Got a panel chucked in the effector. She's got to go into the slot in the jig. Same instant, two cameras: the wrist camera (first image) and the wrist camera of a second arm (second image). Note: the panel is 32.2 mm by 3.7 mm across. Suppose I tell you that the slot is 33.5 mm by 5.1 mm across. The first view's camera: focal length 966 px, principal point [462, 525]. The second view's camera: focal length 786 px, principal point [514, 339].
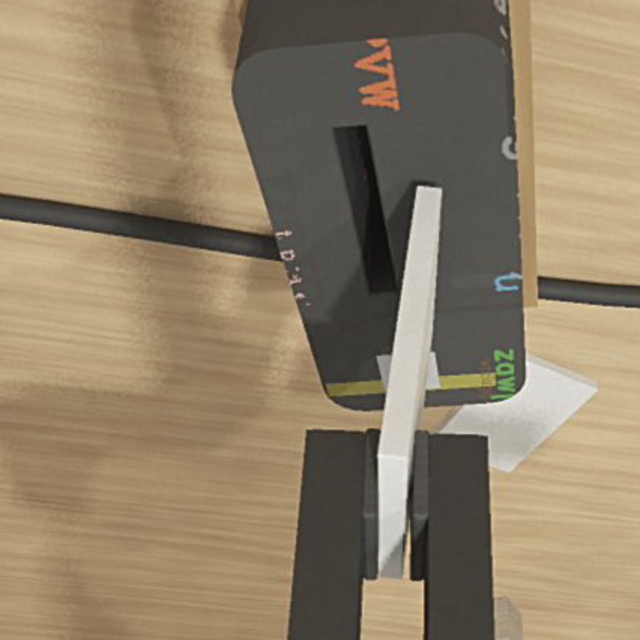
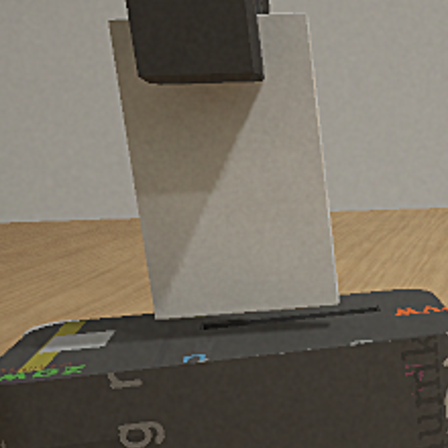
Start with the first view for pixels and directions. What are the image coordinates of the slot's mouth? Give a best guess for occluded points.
[368, 218]
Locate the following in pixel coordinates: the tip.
[425, 265]
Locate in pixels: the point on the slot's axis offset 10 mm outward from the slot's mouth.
[365, 261]
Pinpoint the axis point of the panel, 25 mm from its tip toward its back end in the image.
[410, 381]
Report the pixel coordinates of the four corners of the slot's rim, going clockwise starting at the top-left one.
[332, 129], [366, 126], [398, 292], [369, 294]
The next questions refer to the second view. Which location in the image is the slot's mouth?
[292, 317]
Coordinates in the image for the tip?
[250, 311]
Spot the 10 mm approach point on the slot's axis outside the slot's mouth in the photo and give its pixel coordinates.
[286, 267]
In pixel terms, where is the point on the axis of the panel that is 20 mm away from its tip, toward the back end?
[235, 201]
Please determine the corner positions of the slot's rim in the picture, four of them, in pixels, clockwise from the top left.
[203, 323], [376, 305], [379, 311], [201, 329]
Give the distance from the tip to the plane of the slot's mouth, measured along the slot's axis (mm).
4.0
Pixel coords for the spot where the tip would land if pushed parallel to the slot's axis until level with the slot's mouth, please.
[252, 332]
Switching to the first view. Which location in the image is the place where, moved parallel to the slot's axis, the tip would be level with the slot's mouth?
[425, 248]
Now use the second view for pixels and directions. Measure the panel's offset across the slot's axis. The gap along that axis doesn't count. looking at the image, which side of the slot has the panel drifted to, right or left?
left
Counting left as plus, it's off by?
7.5 mm
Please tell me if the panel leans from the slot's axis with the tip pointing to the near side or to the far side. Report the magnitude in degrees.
5 degrees to the near side
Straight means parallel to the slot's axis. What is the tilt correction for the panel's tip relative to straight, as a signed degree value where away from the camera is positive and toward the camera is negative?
+5°
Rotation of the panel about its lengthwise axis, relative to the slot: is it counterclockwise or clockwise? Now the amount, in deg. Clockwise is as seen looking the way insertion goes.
9 degrees clockwise
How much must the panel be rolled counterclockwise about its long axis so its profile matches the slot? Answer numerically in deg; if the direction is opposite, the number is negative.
9
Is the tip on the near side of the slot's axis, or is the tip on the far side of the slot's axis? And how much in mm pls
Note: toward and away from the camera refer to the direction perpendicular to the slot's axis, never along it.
8.4 mm to the near side
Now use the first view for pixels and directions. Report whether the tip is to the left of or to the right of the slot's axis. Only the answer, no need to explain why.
right
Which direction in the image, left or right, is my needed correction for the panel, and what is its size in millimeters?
Left, 9.6 mm
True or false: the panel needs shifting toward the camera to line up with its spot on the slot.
True
